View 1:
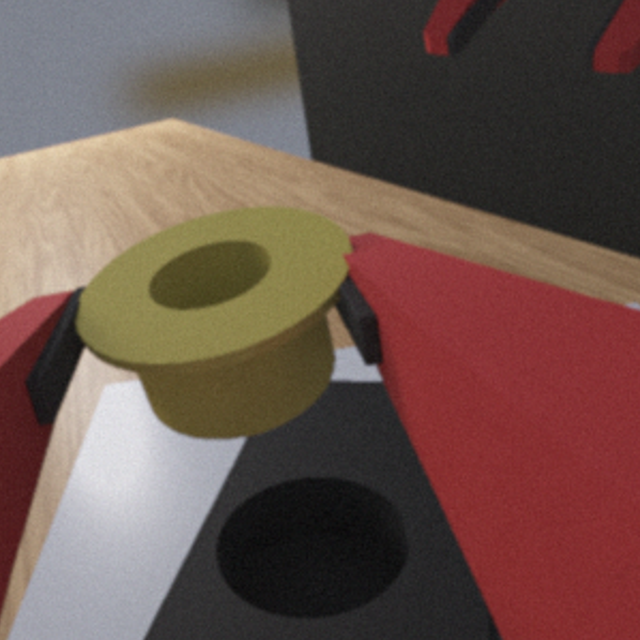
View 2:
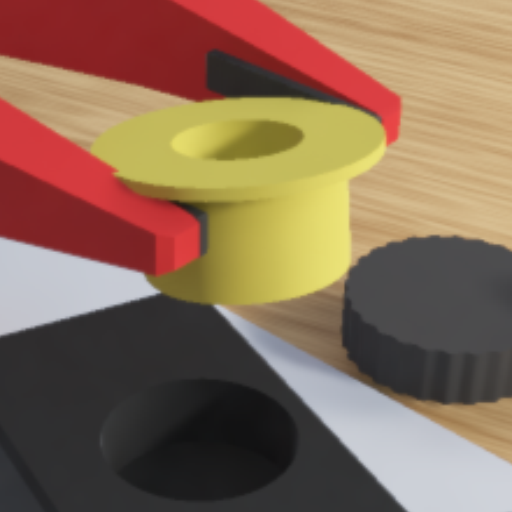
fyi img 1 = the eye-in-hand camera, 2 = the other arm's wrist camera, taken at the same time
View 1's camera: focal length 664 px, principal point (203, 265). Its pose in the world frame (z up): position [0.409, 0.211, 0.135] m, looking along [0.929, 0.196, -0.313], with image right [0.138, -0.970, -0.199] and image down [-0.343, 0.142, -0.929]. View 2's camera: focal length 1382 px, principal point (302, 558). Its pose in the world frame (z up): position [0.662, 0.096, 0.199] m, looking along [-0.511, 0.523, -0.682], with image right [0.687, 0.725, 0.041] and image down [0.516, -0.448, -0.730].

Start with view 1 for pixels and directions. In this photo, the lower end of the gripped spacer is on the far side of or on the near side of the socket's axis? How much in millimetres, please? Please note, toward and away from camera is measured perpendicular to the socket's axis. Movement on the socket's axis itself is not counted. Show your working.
View 1: bottom at (239, 369), socket at (309, 538)
View 2: bottom at (246, 263), socket at (200, 436)
Let g be the gap along the axis, d the offset away from view 1's camera, and s the offset to the right in view 1
s ≈ -6.6 mm
In view 1 it looks 29.0 mm out along the axis: 0.75 g + 0.66 d + 0.02 s = 29.0
In view 2 it looks 28.5 mm out along the axis: 0.79 g - 0.41 d - 0.46 s = 28.5
Solving: g = 34.7 mm, d = 4.7 mm
=> 4.7 mm to the far side
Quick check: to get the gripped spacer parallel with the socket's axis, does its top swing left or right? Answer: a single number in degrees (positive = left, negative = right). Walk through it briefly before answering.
Bottom at (239, 369)
20 mm back along its center line: (210, 275)
If it were straight, that would be at (217, 265)
The difference has a component of 9.0 px left
At about 6.01 px/mm, that's 9.0 / 6.01 = 1.5 mm
Its top leans asin(1.5 / 20) = 4° that way, so its bottom points right
=> -4
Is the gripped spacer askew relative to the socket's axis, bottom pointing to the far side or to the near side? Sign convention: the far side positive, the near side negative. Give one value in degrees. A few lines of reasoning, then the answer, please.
If it were straight, the gripped spacer would be seen about 62° from end-on
It's seen about 53° from end-on
Its top leans 62 - 53 = 9° to the near side, so its bottom points to the far side
=> 9
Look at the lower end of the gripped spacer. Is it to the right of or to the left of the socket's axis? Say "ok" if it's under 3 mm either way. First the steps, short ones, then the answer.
Bottom at (239, 369), socket at (309, 538)
Gap along the axis ≈ 34.7 mm
Pushed straight in, it lands at (272, 526)
Its miss has a component of 34.9 px left
Scale that way ≈ 5.25 px/mm
Offset = 34.9 / 5.25 = 6.6 mm
=> Left
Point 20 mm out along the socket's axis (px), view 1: (293, 448)
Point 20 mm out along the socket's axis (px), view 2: (199, 344)
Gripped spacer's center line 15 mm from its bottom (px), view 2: (240, 173)
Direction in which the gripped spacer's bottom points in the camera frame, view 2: [0.05, 0.83, 0.55]
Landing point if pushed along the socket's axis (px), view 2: (244, 430)
